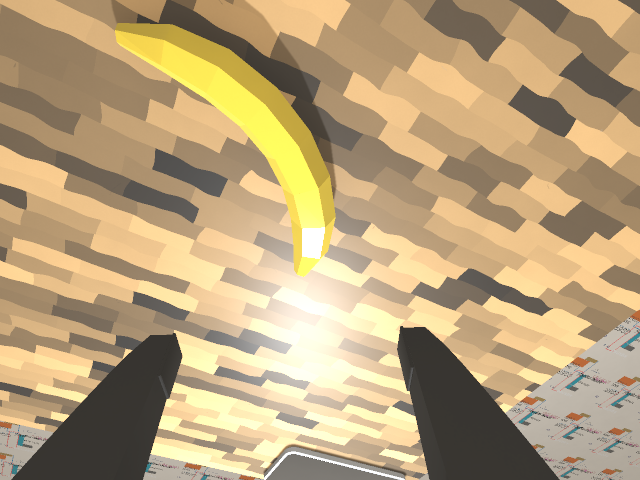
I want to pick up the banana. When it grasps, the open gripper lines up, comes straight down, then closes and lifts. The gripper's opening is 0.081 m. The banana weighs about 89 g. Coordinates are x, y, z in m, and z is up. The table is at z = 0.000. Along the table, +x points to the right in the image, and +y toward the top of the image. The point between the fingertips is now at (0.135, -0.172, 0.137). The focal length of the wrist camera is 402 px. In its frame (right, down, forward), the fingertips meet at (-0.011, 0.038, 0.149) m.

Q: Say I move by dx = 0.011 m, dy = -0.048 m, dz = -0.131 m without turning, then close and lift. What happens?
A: It's held firmly, and lifts cleanly.
